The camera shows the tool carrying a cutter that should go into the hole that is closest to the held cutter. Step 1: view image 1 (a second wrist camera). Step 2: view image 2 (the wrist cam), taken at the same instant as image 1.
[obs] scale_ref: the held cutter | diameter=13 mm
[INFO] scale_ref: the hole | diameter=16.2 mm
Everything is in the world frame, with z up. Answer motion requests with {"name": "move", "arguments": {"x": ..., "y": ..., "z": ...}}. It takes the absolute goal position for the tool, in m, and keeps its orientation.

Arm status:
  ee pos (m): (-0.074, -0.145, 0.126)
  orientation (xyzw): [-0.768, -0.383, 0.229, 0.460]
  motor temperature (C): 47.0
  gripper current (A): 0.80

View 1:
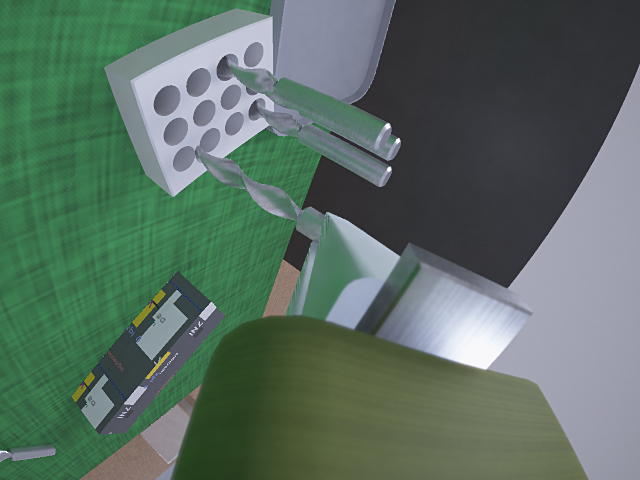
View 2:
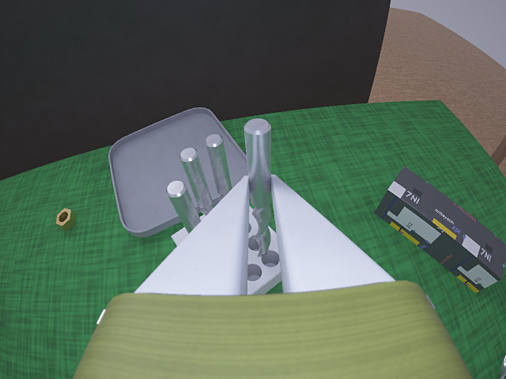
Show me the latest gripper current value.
0.80 A
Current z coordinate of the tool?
0.126 m
